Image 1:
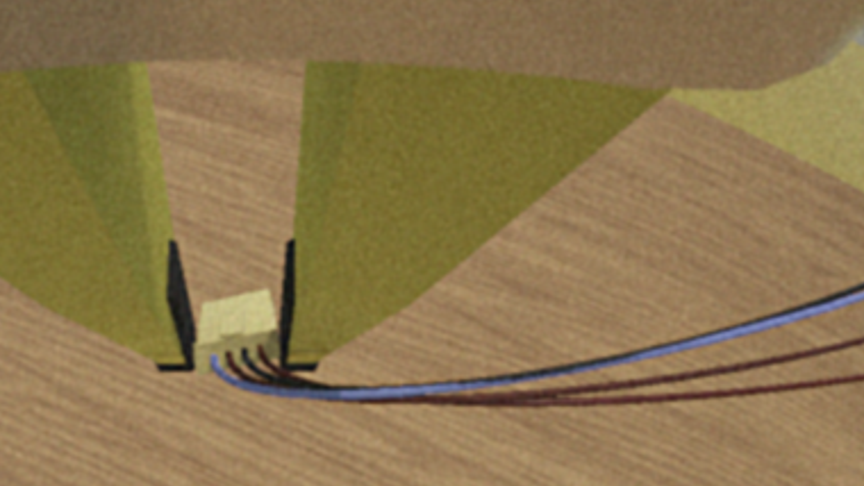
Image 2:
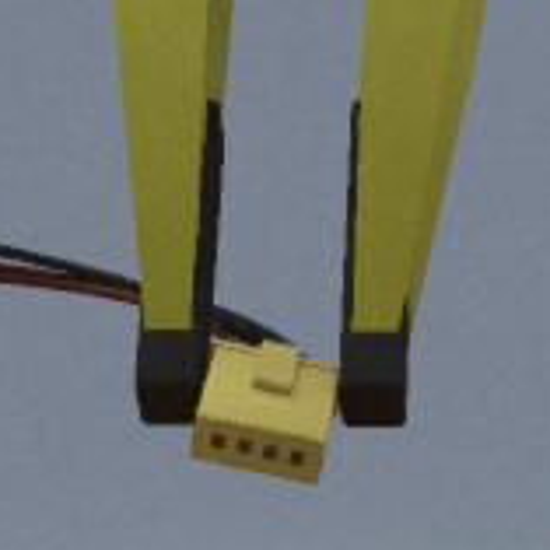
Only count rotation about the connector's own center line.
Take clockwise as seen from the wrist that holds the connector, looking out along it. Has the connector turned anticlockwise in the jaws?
yes
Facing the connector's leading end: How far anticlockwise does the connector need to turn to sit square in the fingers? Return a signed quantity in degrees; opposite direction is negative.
13
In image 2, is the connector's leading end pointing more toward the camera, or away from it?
toward
